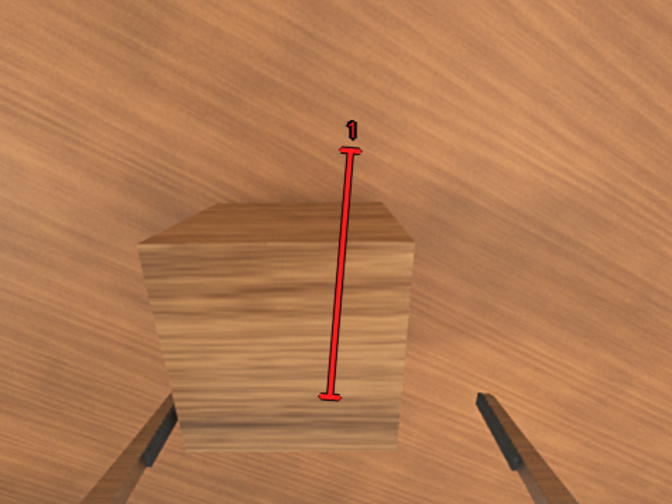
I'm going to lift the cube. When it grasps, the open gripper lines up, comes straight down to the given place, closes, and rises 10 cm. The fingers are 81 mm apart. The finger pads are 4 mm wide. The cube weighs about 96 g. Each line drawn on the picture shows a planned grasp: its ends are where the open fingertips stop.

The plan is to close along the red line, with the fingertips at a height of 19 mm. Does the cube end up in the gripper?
Yes
